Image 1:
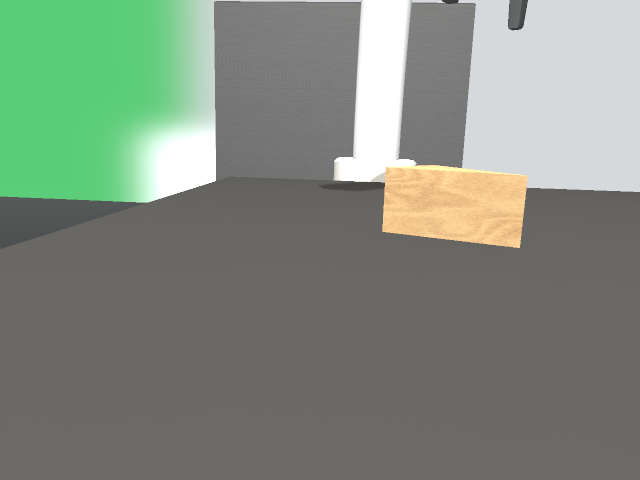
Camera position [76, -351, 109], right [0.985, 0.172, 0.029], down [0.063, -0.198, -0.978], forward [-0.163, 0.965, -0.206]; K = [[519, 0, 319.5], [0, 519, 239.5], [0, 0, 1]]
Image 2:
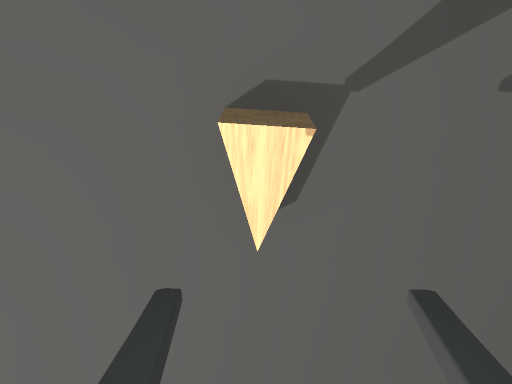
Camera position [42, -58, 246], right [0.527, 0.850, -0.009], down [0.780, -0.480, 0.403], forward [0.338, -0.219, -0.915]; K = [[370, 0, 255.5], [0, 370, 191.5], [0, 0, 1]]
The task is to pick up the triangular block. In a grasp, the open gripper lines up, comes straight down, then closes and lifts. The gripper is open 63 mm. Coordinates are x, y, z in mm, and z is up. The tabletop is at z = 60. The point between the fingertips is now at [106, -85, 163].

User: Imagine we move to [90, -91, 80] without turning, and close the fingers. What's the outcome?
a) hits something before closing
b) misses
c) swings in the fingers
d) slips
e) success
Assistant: e

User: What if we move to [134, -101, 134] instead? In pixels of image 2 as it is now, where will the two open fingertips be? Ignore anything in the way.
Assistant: [207, 313] and [370, 314]
